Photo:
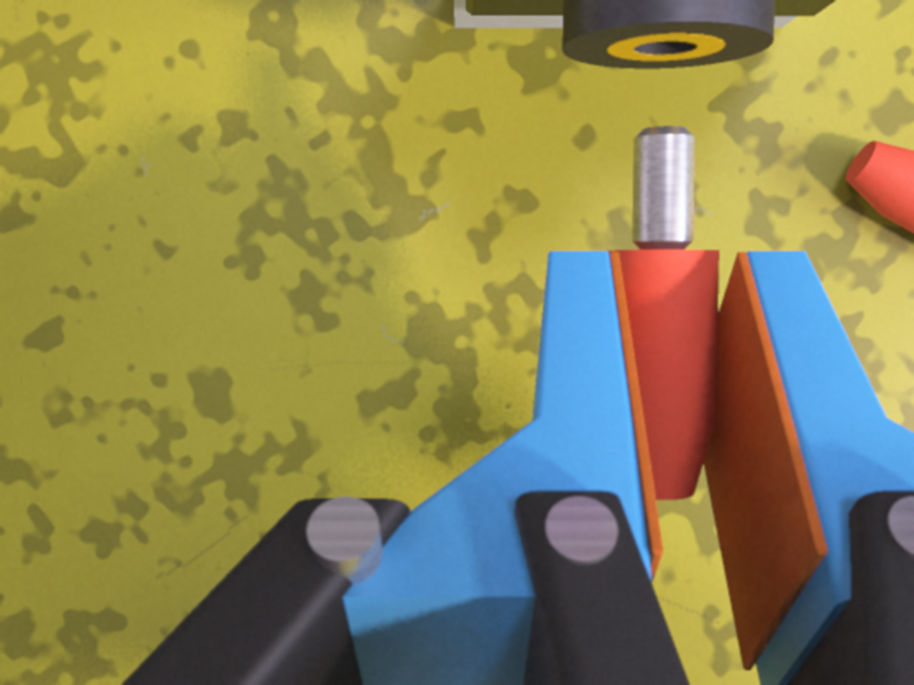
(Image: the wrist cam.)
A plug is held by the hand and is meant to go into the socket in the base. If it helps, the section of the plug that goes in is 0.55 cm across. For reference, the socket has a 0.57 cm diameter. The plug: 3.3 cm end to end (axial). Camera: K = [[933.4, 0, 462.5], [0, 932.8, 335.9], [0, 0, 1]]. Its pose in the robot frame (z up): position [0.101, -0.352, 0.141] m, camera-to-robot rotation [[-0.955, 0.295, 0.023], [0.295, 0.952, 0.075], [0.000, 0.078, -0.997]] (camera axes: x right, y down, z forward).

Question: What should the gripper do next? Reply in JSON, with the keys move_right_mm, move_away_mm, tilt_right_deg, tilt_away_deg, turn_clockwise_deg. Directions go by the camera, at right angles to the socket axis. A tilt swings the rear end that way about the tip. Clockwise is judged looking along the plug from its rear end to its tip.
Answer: {"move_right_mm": 0.0, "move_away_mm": 0.1, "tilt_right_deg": 0, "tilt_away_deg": 0, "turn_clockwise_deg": 0}

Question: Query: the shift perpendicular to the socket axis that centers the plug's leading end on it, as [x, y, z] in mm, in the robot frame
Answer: [0.0, 0.0, -0.1]

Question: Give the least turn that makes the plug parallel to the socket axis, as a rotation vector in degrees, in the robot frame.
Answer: [0, 0, 0]

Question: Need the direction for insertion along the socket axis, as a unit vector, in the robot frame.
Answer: [-0.30, -0.95, 0.00]

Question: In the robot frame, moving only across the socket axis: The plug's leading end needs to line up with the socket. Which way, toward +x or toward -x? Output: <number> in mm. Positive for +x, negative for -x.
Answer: 0.0
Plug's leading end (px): [664, 128]
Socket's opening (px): [665, 47]
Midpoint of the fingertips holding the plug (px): [657, 331]
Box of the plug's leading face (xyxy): [642, 125, 685, 131]
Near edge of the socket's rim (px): [665, 40]
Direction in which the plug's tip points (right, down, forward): [0.00, -1.00, -0.08]
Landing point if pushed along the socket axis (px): [665, 47]
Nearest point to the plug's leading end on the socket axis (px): [664, 129]
